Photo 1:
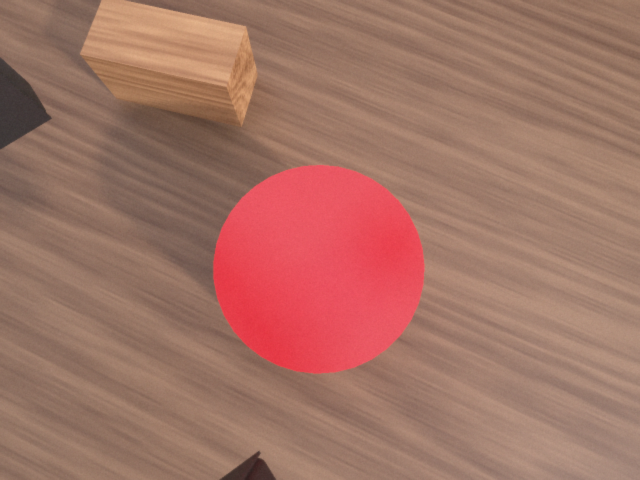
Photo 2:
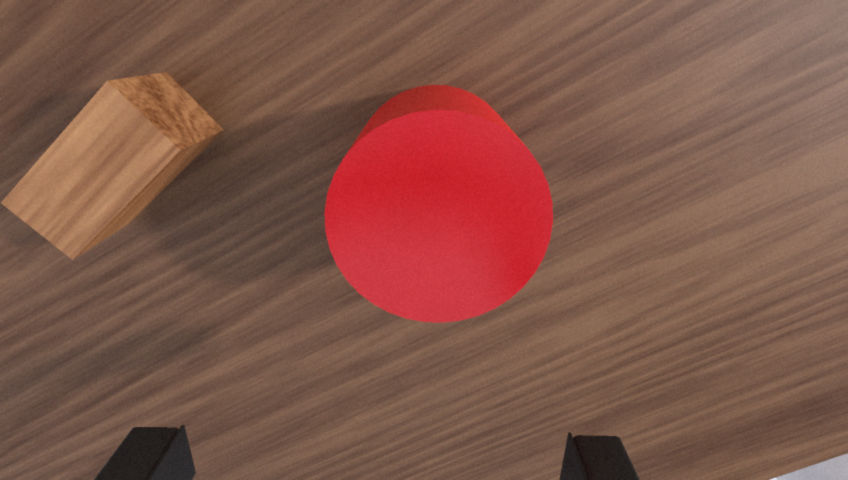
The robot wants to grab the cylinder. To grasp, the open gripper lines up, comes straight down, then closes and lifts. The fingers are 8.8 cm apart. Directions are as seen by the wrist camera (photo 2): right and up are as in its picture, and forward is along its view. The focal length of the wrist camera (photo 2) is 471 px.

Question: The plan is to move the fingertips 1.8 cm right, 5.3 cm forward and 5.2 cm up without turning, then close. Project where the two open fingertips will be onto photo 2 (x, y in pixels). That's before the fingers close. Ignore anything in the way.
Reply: (317, 230) and (570, 235)

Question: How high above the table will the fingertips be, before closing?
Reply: 3.2 cm

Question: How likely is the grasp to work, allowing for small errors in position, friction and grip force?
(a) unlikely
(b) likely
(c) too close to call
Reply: b

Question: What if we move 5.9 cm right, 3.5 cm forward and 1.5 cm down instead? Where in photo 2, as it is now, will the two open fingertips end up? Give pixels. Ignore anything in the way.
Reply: (435, 449) and (719, 454)

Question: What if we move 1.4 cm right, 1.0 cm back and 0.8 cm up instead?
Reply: (234, 431) and (645, 439)
